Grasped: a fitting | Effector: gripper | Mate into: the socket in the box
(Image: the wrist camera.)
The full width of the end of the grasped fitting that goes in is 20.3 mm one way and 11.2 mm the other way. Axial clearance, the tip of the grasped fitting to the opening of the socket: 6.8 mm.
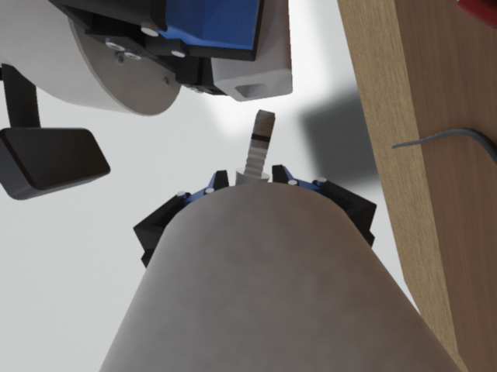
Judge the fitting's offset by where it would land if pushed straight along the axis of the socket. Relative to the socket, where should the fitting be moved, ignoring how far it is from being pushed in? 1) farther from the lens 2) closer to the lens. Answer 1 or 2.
2
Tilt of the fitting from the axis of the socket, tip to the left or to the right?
Right
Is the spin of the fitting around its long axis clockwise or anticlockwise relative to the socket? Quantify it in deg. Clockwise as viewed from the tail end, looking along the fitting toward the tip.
Clockwise, 9°
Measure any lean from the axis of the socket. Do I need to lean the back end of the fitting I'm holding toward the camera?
Yes.
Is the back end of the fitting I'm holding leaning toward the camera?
No.
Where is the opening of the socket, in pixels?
x=253, y=90
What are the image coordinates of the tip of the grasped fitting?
x=267, y=111
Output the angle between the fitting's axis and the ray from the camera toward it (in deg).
86°
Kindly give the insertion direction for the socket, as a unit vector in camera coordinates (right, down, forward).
[-0.10, -0.98, -0.18]
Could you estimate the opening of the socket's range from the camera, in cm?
10.6 cm
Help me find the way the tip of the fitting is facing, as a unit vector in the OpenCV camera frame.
[0.21, -0.93, -0.29]
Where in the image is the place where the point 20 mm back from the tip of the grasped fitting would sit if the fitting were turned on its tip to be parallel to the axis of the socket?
x=269, y=146
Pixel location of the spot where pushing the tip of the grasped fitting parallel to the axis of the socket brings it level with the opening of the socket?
x=266, y=99
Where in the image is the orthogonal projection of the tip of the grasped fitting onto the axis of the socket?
x=254, y=105
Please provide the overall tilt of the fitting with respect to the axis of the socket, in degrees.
19°
